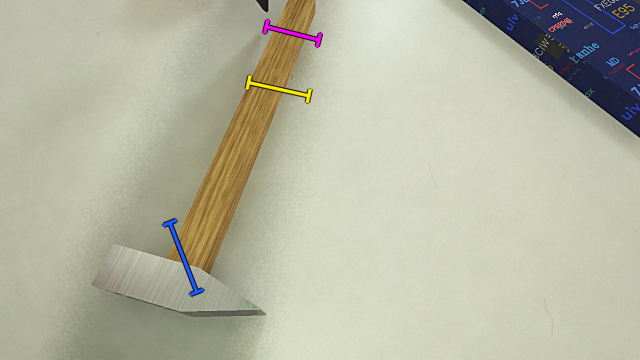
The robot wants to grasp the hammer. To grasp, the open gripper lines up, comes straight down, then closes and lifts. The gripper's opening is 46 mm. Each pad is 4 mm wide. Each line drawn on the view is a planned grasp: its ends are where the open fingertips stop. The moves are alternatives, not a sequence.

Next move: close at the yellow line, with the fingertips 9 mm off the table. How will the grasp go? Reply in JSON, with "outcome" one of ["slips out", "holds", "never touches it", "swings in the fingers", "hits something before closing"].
{"outcome": "swings in the fingers"}

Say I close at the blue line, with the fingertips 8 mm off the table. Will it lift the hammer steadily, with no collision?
No.
